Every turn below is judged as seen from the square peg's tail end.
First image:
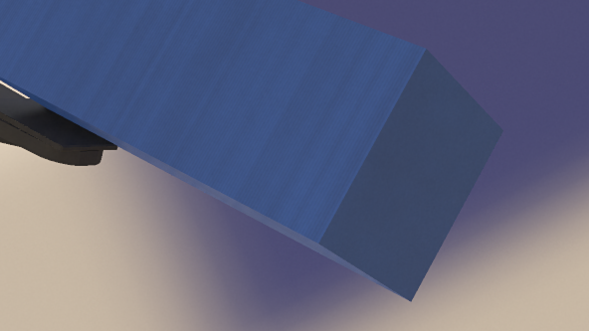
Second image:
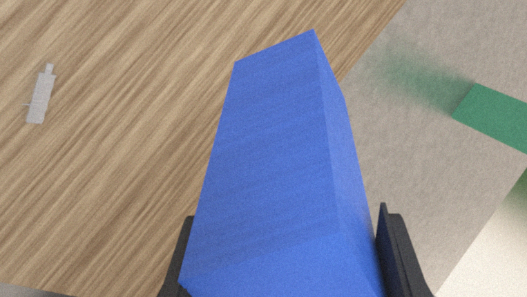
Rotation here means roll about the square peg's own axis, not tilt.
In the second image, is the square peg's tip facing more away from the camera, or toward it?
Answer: Away
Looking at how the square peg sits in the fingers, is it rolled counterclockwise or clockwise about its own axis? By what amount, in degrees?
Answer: 24 degrees counterclockwise
